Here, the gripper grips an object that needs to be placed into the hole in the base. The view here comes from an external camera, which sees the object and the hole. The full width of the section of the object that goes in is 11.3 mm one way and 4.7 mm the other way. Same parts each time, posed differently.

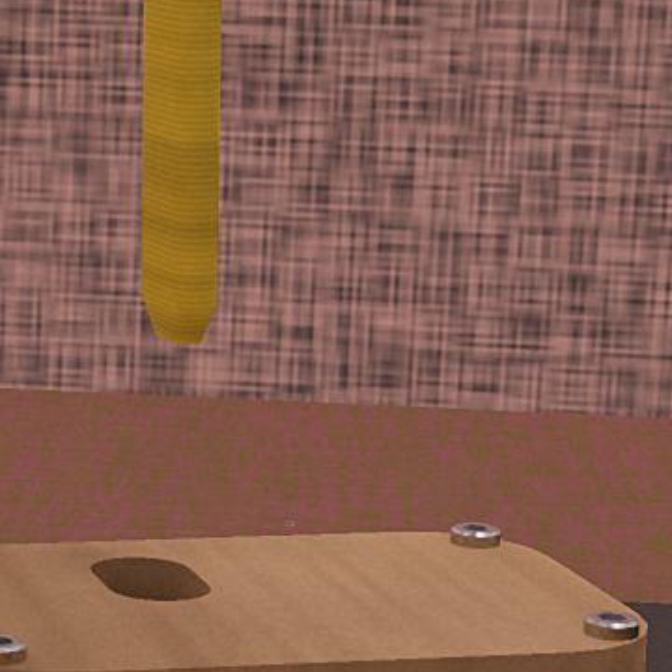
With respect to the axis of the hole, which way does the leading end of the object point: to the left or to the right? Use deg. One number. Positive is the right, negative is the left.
1

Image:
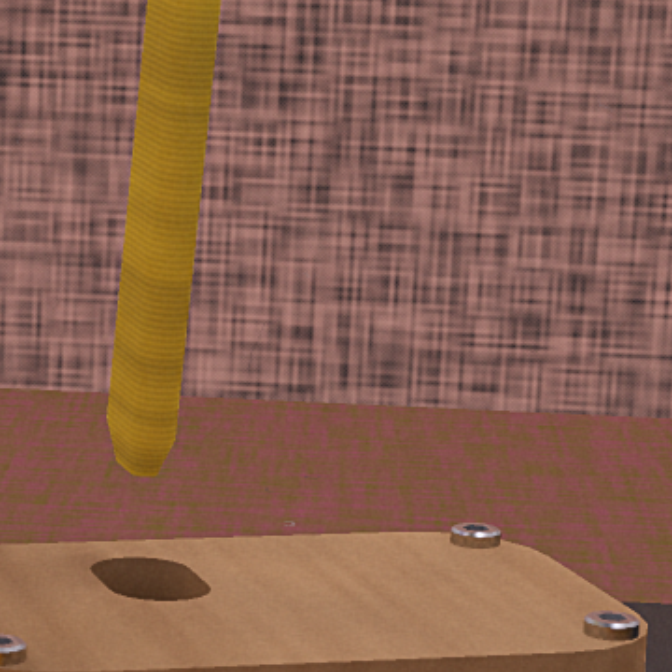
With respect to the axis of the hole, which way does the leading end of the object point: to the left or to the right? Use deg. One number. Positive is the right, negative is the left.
-4
